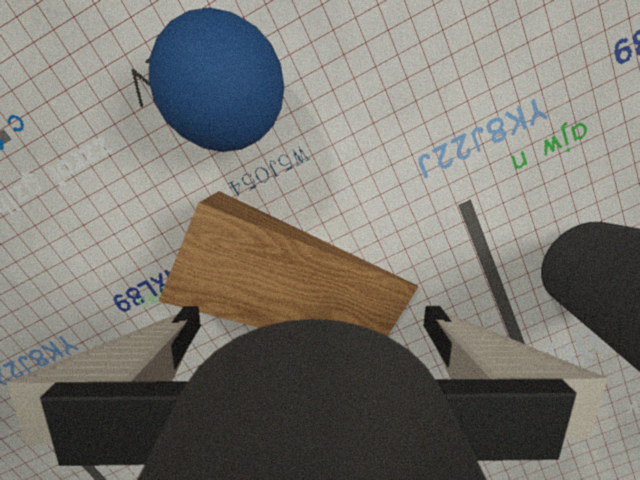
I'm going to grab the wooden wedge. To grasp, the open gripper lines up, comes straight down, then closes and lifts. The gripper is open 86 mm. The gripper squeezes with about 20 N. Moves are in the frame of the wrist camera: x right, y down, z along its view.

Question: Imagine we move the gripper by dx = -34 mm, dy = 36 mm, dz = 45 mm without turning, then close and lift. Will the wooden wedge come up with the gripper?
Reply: No
